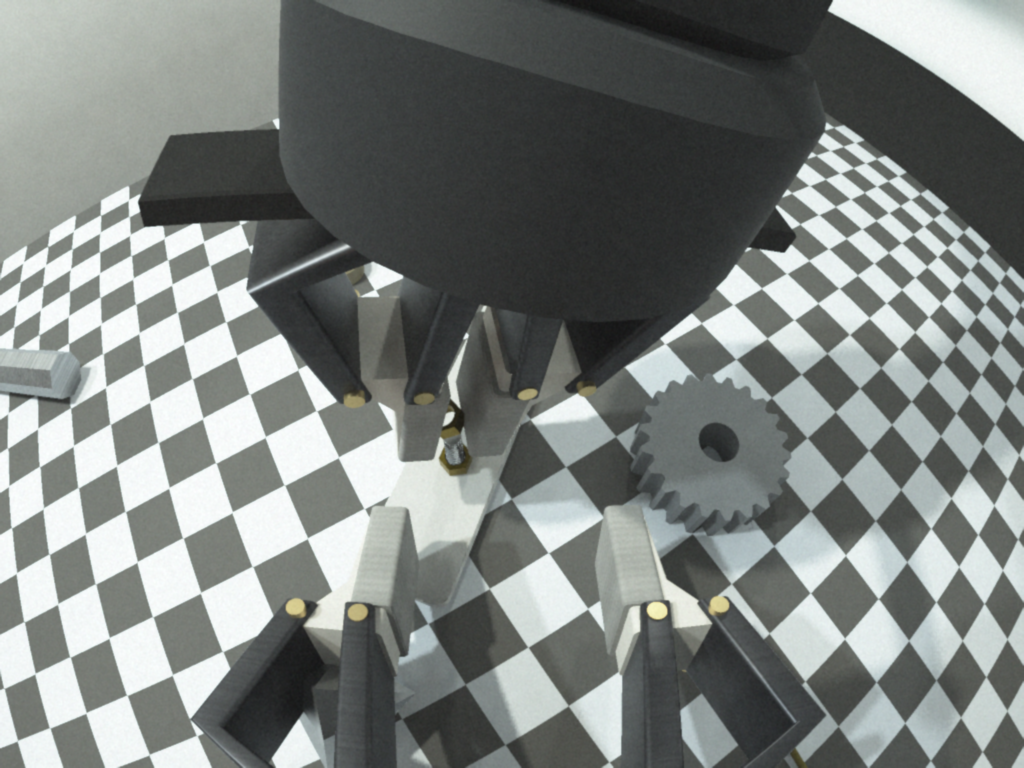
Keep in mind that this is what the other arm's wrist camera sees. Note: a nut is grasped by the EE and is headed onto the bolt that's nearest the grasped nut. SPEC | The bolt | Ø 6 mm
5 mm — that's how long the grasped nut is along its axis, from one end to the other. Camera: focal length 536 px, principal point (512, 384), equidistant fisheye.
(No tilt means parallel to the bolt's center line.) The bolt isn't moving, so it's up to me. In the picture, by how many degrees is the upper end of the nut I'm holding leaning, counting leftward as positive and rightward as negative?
18°
